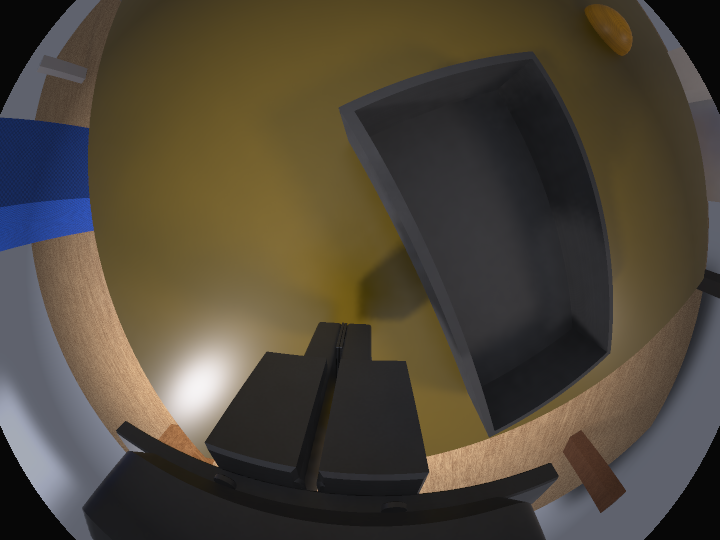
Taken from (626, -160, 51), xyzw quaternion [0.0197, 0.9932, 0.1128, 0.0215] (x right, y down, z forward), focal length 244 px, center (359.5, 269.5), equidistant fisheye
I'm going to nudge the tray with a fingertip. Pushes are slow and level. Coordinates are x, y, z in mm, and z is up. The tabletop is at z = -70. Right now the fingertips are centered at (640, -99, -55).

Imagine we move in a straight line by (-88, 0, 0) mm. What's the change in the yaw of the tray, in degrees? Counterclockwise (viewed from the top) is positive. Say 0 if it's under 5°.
28
